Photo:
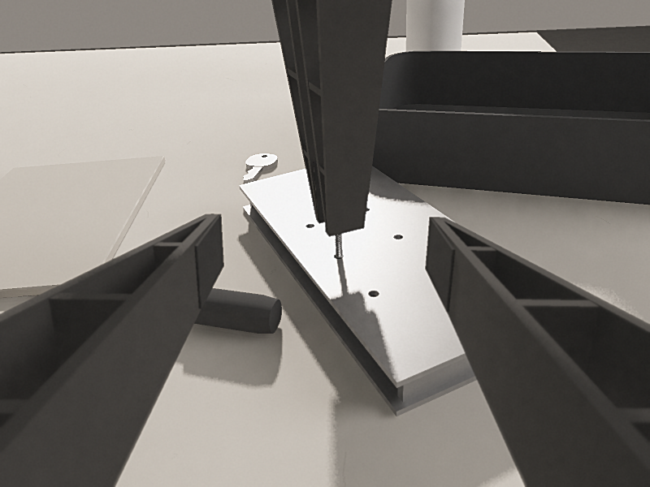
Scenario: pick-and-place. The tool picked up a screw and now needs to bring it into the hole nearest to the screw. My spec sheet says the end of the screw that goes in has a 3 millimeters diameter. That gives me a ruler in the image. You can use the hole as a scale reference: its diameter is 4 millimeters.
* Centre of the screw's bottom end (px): (339, 255)
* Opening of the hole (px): (338, 256)
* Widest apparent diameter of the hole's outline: 10 px
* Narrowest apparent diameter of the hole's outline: 6 px
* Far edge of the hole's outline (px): (338, 253)
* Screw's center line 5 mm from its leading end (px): (338, 245)
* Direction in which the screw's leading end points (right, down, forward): [0.05, 0.82, 0.57]
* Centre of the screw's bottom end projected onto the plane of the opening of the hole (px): (339, 256)
